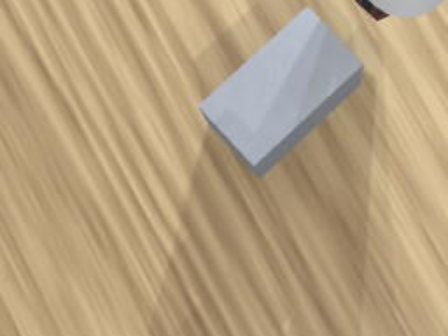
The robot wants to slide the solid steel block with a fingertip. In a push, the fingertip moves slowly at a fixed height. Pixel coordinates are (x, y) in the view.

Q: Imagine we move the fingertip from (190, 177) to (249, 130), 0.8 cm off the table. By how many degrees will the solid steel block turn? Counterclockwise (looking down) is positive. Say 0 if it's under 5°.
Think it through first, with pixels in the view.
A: In the view, it goes mostly right.
The center of mass is at (282, 95). Projected to the push's height, it's at (283, 101).
The push's line passes through the center of mass.
Pushing right, through the center of mass, slides it with almost no turn.
Answer: 0
